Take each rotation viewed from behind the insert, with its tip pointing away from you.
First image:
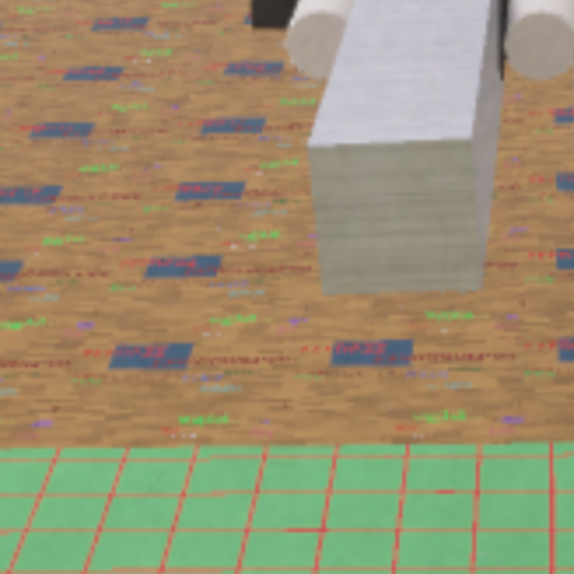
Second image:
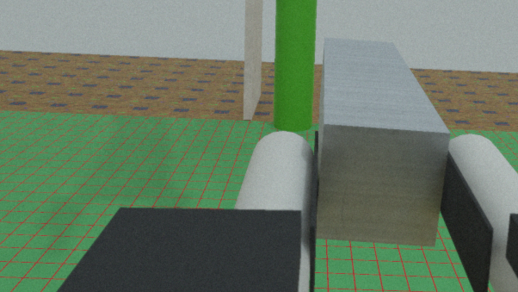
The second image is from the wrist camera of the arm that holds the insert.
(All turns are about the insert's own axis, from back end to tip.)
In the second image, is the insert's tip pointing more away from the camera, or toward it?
away
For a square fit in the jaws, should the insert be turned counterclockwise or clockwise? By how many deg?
4 deg counterclockwise
